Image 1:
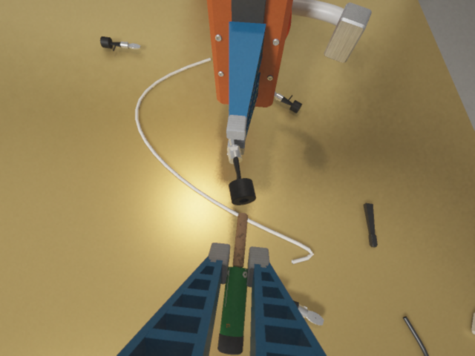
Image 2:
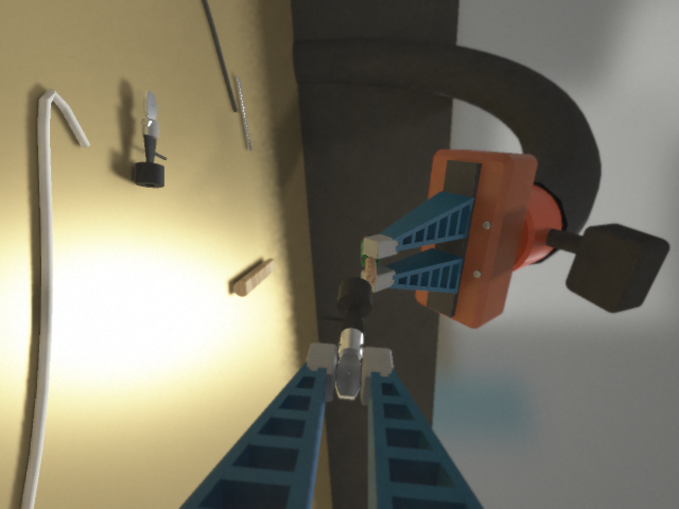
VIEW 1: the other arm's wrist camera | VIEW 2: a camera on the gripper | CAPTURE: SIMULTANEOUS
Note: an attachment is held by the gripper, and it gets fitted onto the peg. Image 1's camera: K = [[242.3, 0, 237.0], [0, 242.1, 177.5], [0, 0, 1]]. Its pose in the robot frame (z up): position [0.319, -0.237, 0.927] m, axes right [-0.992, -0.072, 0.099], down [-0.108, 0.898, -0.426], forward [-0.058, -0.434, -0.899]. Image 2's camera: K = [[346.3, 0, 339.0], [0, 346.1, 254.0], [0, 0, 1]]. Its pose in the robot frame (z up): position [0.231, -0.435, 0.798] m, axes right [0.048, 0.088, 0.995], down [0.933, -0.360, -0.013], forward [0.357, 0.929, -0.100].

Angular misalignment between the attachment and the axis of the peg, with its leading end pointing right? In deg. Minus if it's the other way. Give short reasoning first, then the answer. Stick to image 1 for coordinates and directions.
Leading end at [244, 200]
30 mm back along its center line: [235, 158]
If it were straight, that would be at [248, 158]
The difference has a component of 12.6 px left
At about 1.51 px/mm, that's 12.6 / 1.51 = 8.3 mm
Its back end leans asin(8.3 / 30) = 16° that way, so its leading end points right
So: 16
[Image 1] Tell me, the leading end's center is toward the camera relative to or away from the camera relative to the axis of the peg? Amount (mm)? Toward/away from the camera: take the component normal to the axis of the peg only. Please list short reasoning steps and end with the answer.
Image 1: leading end at [244, 200], peg at [243, 213]
Image 2: leading end at [355, 289], peg at [371, 281]
Let g be the gap along the axis, d the offset away from image 1's camera, and s the offset to the right in image 1
s ≈ -0.1 mm
In image 1 it looks 7.8 mm out along the axis: 0.96 g - 0.28 d = 7.8
In image 2 it looks -7.6 mm across the axis (right is positive): -0.99 d + 0.12 s = -7.6
Solving: g = 10.4 mm, d = 7.7 mm
So: away, 7.7 mm
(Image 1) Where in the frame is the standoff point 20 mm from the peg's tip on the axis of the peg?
[246, 181]
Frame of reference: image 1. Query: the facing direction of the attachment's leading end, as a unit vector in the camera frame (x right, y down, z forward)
[0.18, 0.89, -0.42]
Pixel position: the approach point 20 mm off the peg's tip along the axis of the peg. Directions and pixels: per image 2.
[372, 299]
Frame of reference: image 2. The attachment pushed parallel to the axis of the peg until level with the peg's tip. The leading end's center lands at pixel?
[356, 280]
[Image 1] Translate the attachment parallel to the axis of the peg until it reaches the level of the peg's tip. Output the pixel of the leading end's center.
[242, 217]
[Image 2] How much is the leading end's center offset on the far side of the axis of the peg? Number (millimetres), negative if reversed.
-0.3
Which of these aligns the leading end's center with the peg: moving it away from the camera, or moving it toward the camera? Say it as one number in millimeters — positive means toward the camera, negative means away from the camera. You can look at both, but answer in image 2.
-0.3
